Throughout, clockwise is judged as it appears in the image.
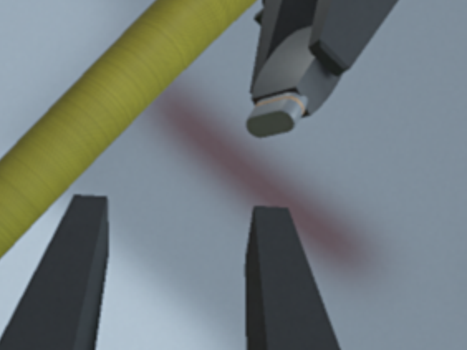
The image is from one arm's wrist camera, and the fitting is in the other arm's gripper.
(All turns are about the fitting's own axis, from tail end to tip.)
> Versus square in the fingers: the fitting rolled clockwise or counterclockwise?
Clockwise
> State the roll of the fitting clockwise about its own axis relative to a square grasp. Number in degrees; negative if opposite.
18.8
